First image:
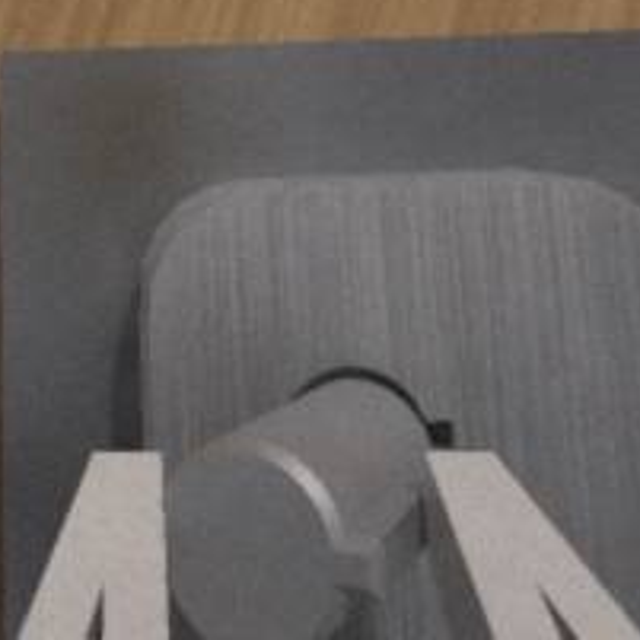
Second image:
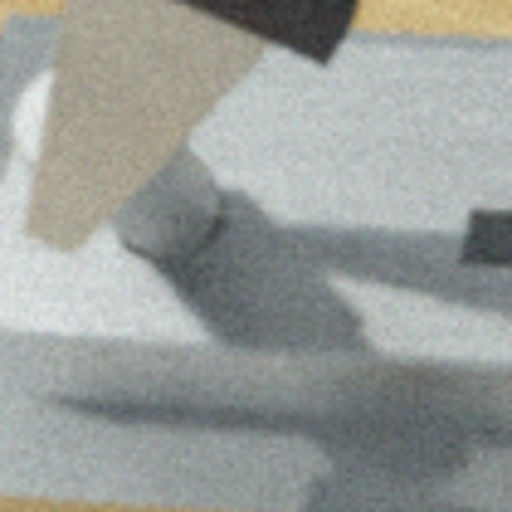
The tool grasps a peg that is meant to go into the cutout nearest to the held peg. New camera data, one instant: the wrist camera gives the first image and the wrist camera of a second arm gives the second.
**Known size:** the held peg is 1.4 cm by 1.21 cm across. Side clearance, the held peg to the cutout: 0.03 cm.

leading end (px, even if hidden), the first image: (361, 459)
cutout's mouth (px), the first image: (354, 448)
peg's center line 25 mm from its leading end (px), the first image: (262, 539)
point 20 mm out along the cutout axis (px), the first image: (414, 539)
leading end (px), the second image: (169, 204)
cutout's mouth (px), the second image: (172, 219)
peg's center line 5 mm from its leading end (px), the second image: (153, 190)
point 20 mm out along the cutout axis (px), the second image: (136, 91)
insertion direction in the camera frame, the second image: [0.03, 0.66, 0.75]
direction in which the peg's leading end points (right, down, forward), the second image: [0.16, 0.29, 0.94]
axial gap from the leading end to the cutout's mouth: 2.4 mm
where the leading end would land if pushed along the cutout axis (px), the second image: (173, 218)
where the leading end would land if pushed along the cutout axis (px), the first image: (355, 450)
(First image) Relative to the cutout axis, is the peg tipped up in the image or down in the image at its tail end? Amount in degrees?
up, 4 deg
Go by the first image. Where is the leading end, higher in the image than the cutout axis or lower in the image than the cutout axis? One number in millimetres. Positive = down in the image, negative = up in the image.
0.1
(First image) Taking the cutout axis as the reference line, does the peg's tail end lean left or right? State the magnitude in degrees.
left, 25 deg
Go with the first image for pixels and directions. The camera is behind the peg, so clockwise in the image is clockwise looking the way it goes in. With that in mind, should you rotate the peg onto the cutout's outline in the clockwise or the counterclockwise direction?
Rotate it in the counterclockwise direction.
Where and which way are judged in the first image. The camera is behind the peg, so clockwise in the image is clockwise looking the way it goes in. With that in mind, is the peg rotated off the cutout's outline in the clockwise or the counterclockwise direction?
It's rotated off in the clockwise direction.
